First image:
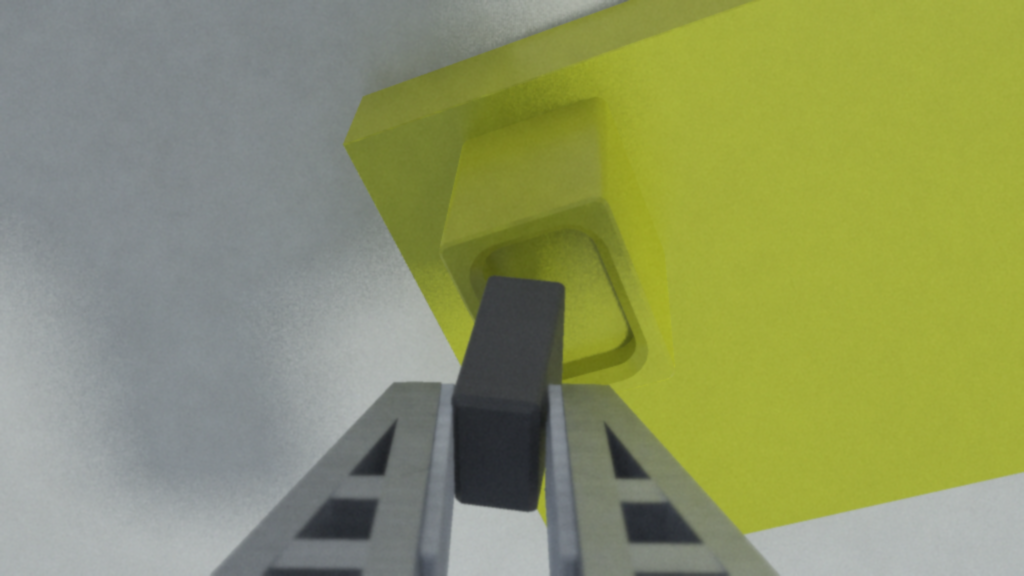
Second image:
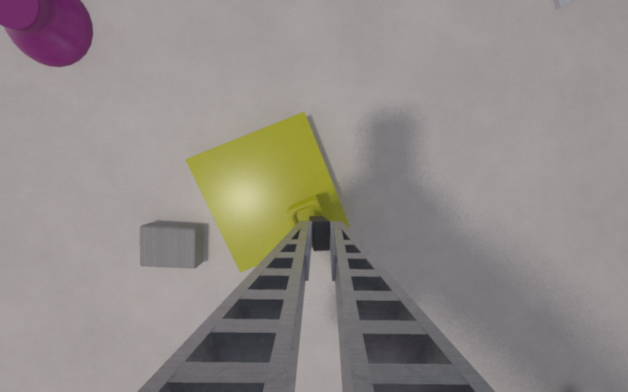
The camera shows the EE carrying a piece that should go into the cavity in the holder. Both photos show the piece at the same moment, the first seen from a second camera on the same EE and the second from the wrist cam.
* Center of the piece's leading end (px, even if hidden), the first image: (526, 328)
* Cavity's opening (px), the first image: (560, 315)
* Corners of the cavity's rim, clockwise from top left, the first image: (472, 262), (586, 227), (644, 365), (537, 394)
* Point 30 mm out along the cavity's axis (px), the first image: (551, 502)
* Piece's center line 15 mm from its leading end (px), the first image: (504, 420)
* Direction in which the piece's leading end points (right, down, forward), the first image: [0.16, -0.59, 0.79]
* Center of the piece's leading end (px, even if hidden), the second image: (316, 228)
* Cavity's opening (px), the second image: (309, 225)
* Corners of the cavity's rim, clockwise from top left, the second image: (292, 214), (313, 205), (326, 235), (305, 244)
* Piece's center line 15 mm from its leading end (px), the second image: (320, 234)
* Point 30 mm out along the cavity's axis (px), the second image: (310, 239)
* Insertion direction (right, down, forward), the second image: [-0.07, -0.12, 0.99]
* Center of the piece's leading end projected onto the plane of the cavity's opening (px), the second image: (315, 226)
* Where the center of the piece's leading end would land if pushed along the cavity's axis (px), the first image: (528, 306)
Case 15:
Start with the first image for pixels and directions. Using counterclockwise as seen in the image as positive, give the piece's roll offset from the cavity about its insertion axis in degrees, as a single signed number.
-22
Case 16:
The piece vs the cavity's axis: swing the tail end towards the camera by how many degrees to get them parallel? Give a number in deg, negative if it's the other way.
3
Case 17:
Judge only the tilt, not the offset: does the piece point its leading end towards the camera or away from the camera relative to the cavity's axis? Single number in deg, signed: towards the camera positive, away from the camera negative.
3
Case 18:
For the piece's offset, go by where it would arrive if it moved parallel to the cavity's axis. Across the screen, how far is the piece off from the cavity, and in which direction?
4 mm to the left
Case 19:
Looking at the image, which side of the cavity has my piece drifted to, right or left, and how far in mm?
Left, 4 mm
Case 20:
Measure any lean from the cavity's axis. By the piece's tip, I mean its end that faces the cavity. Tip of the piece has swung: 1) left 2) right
2
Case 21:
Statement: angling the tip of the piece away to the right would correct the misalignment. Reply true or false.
false
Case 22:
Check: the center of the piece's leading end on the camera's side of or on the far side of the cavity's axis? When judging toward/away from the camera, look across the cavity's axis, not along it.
Camera's side
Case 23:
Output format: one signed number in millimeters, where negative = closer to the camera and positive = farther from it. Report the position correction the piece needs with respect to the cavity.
1
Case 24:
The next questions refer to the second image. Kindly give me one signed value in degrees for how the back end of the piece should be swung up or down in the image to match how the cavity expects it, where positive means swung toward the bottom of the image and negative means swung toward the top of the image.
+3°
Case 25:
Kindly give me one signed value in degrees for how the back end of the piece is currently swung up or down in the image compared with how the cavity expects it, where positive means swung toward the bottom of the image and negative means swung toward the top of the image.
-3°
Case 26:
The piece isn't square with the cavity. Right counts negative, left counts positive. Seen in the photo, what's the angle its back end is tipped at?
-6°
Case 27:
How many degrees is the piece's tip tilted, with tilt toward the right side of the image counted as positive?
-6°
